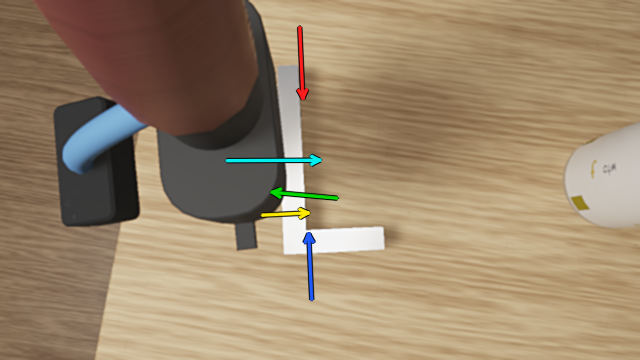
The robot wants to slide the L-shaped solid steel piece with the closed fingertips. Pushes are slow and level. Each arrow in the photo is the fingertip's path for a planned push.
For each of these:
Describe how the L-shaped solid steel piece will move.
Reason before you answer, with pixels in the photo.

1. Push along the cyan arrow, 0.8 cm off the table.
Center of mass: (306, 182)
Path: (227, 160) to (319, 160)
Looking along the push, its line passes 1.8 cm left of the center of mass.
Pushing on the left turns it clockwise.
Answer: It slides, and turns clockwise by about 15° (seen from above).
